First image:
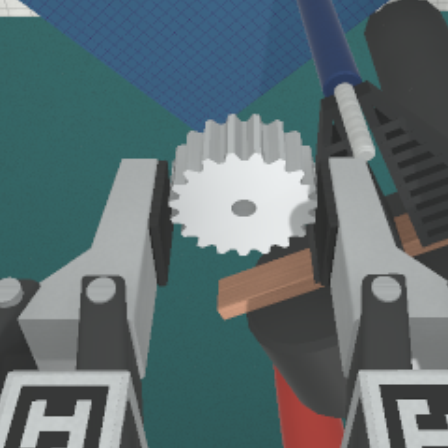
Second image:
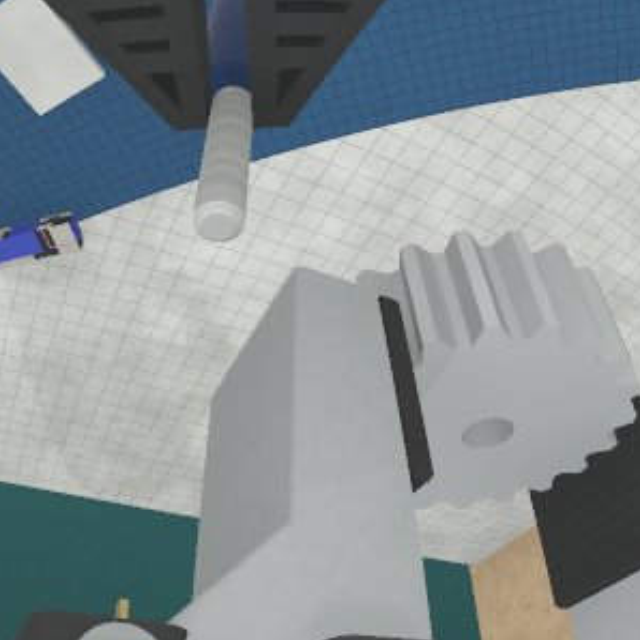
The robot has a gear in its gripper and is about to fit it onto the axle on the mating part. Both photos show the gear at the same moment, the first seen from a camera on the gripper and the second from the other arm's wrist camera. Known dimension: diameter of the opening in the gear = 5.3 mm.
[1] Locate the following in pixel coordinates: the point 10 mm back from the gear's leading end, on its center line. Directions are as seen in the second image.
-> (483,417)
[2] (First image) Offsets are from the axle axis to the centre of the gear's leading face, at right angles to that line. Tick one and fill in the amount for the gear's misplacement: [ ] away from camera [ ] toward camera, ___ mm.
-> Toward camera, 6.7 mm
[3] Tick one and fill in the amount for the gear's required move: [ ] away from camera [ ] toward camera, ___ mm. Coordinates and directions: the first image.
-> Away from camera, 6.7 mm
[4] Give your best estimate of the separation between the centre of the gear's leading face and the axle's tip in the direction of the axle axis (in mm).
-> 2.6 mm
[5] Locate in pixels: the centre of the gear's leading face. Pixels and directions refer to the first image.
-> (243,168)
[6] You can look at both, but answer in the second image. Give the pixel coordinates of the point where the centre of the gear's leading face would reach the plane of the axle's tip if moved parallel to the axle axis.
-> (460,324)
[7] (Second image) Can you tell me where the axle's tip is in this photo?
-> (217,227)
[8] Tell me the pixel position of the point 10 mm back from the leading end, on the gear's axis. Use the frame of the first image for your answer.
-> (243,201)
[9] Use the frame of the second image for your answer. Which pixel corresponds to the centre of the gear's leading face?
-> (464,341)
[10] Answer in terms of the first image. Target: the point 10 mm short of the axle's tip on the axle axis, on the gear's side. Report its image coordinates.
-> (376,187)
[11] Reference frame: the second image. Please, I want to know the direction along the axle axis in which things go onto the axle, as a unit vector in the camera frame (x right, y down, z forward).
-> [0.00, -0.86, 0.50]
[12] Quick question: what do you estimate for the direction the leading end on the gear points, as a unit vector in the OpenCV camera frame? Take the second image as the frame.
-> [-0.06, -0.87, 0.48]
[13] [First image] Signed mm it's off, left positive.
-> 27.7 mm
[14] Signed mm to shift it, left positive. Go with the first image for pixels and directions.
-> -27.7 mm
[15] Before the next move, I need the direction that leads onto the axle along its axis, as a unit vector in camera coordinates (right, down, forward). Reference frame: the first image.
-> [-0.07, -0.62, 0.78]
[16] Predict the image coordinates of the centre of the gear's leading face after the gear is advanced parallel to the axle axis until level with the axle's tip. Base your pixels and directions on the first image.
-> (242,160)
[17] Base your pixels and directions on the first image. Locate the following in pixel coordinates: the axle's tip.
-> (365,156)
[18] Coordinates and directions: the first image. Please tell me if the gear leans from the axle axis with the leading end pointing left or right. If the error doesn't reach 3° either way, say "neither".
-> Right
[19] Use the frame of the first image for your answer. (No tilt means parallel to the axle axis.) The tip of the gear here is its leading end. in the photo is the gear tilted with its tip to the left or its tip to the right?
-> right
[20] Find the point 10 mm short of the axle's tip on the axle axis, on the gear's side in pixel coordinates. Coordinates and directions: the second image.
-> (209,298)
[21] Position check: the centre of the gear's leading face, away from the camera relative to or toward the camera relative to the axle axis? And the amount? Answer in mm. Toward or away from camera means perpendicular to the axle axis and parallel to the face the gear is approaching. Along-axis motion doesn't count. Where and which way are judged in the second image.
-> Away, 15.9 mm
